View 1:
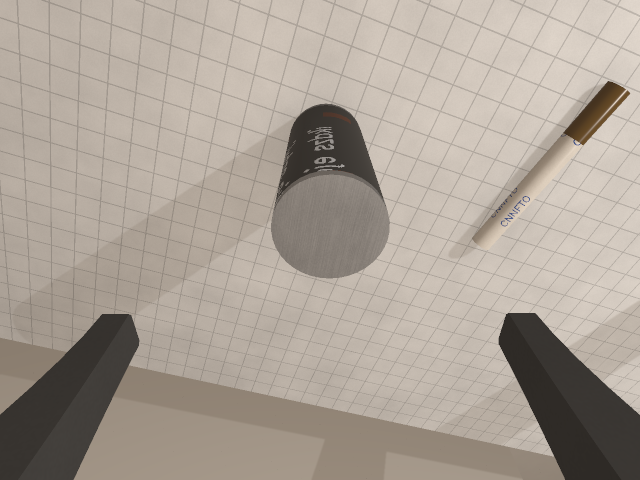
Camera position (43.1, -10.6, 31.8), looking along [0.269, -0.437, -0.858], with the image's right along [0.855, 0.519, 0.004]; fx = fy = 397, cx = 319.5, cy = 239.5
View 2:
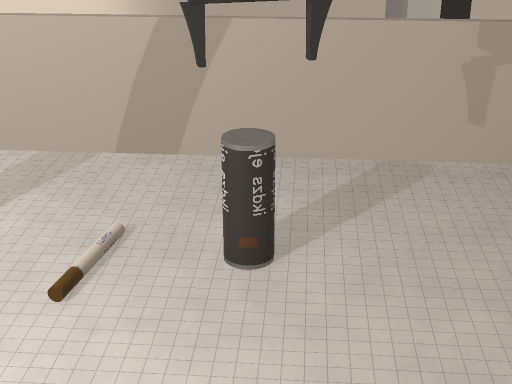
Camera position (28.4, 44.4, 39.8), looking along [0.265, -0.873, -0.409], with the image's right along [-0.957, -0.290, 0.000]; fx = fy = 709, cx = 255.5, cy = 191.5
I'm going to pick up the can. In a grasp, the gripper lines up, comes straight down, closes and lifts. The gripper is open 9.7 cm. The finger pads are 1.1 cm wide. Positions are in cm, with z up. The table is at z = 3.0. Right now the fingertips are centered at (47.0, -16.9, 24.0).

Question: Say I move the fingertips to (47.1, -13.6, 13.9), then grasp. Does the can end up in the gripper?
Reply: No

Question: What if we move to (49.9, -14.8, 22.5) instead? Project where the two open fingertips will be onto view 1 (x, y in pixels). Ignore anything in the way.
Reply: (274, 285) and (604, 284)
